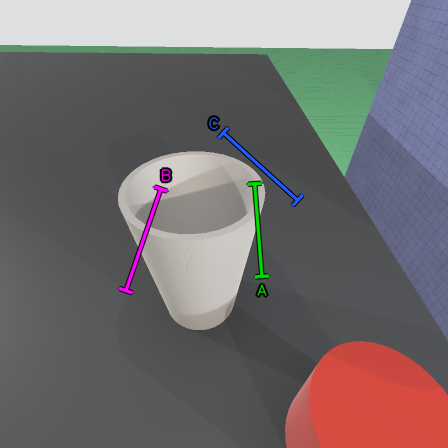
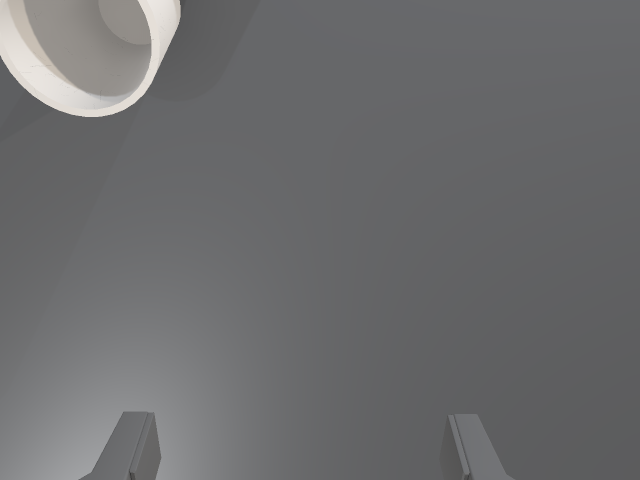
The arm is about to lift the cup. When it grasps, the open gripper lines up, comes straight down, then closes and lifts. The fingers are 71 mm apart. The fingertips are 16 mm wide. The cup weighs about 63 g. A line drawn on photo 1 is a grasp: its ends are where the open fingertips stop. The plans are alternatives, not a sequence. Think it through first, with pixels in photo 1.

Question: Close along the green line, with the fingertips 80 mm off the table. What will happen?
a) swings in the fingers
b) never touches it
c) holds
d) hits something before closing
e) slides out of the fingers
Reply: Open fingertips: [261, 276] and [254, 183]
Way in: clear.
The fingers overlap it by 21 mm from their tips.
They meet a corner or a slope.
That's too steep for friction to hold.
Answer: e

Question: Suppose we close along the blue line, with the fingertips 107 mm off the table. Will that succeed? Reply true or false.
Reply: Open fingertips: [223, 132] and [297, 200]
Way in: clear.
Between the pads: nothing. They close 6 mm short of it.
Answer: false
